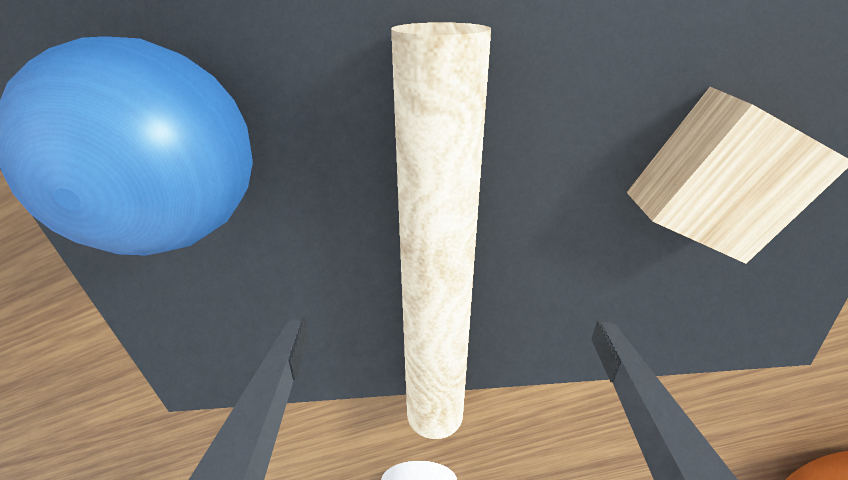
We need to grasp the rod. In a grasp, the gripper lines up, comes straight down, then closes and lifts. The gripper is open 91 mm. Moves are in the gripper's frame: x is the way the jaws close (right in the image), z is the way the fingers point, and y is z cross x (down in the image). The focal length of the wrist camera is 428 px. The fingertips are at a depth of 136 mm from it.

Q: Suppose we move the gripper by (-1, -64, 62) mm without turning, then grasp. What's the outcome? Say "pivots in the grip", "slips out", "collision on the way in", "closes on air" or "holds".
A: holds

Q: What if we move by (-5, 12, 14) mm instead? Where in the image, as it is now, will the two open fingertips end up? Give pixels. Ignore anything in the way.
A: (305, 323) and (559, 325)

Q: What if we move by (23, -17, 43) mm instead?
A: (388, 215) and (627, 217)

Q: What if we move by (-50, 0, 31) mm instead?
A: (193, 267) and (434, 270)

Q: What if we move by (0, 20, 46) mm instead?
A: (338, 283) and (547, 285)

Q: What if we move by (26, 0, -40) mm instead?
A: (379, 445) and (757, 448)

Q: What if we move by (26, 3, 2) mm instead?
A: (390, 330) and (670, 332)

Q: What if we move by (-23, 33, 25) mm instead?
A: (276, 341) and (499, 343)
